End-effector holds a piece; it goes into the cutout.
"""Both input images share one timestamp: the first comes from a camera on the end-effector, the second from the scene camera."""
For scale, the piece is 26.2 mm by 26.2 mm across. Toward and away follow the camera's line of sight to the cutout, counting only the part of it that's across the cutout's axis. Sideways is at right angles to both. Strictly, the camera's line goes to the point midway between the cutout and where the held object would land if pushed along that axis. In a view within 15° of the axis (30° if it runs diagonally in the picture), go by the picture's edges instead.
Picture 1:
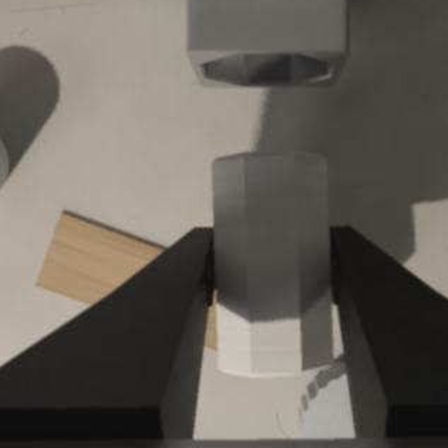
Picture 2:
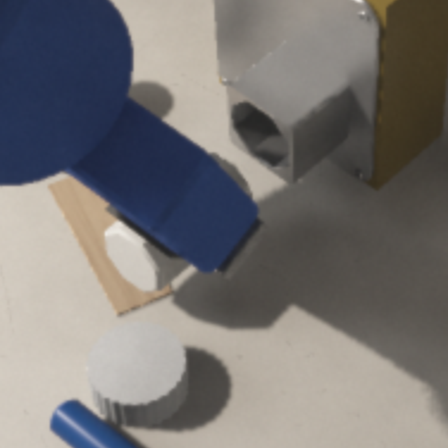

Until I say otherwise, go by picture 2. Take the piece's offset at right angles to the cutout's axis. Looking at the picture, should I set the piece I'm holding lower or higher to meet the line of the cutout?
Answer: higher
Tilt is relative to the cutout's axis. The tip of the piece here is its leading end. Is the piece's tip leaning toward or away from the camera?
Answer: It's leaning away from the camera.
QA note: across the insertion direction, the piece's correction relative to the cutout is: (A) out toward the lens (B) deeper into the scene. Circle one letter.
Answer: A
